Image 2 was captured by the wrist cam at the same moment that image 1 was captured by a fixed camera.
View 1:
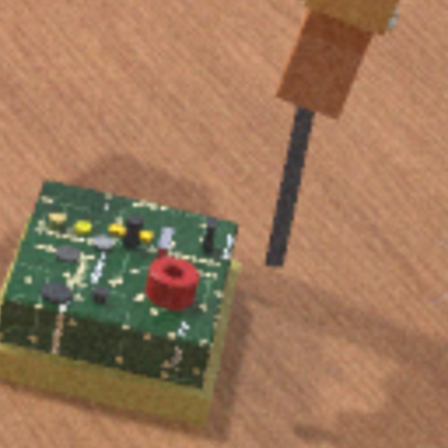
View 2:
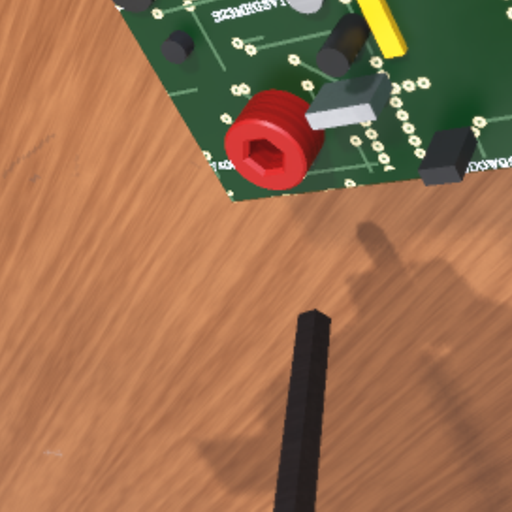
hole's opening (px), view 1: (174, 270)
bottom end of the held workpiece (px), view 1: (273, 265)
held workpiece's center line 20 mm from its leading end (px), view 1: (289, 187)
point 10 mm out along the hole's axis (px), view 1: (181, 237)
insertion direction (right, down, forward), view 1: [-0.10, 0.86, 0.50]
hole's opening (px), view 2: (264, 157)
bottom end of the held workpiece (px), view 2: (314, 322)
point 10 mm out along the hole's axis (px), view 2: (233, 204)
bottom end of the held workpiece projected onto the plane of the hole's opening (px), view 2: (333, 281)
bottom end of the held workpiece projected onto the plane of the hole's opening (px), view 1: (267, 292)
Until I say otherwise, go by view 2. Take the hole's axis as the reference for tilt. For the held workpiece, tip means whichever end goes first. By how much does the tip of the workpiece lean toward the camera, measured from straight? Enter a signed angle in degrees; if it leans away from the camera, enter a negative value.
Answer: -16°
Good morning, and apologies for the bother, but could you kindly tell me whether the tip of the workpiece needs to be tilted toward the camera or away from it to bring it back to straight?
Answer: Toward
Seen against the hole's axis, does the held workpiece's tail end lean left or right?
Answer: right
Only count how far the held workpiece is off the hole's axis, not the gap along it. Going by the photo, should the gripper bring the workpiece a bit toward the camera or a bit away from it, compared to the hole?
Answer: A bit toward the camera, 15.8 mm.
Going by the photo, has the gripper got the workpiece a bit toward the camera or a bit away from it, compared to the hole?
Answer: A bit away from the camera, 15.8 mm.
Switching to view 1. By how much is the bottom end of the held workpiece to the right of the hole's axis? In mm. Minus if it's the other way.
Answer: 23.4
